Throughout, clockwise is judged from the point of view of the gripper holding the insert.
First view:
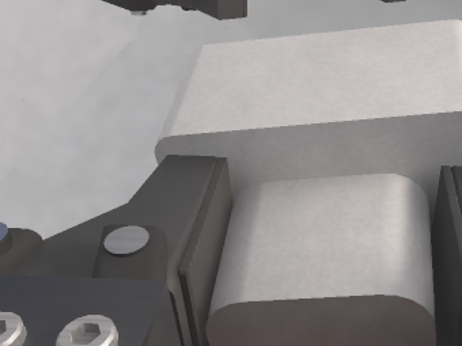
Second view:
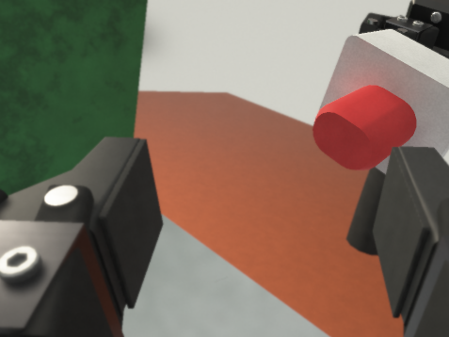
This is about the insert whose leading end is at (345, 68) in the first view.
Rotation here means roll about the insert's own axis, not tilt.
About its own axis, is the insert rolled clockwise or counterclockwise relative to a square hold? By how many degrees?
8° counterclockwise
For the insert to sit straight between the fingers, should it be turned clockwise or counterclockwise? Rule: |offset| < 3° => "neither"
Clockwise
